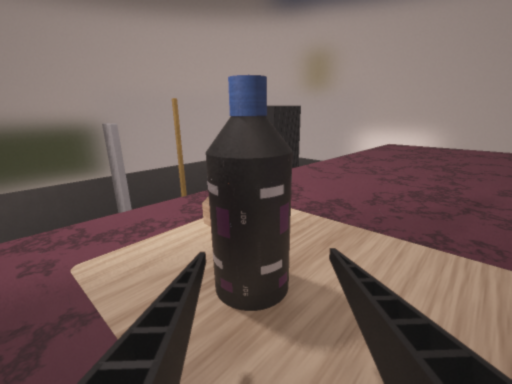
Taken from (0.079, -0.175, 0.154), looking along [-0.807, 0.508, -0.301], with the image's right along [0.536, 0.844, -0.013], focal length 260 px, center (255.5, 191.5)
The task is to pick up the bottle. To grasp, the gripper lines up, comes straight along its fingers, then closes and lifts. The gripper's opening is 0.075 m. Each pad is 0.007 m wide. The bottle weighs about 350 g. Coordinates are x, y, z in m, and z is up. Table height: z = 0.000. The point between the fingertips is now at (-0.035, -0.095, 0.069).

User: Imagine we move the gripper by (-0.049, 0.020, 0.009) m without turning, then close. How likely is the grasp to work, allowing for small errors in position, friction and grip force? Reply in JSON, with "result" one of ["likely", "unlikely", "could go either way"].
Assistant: {"result": "could go either way"}

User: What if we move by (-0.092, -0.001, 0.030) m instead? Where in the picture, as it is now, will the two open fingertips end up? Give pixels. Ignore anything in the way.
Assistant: (161, 177) and (249, 175)

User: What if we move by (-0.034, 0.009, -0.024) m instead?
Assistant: (202, 260) and (301, 258)

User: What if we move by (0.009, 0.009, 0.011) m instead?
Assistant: (225, 241) and (352, 238)

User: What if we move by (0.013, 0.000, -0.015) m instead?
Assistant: (216, 289) and (344, 285)
